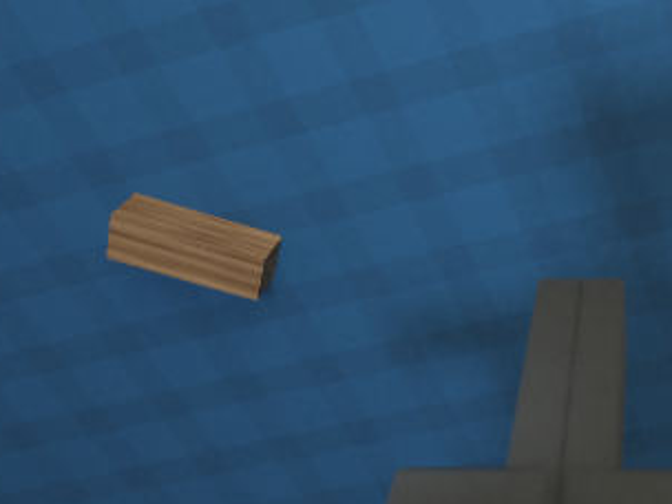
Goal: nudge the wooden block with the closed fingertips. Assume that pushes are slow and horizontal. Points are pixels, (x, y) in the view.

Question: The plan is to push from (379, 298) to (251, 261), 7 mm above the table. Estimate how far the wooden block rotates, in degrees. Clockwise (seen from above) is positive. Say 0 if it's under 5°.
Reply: 0
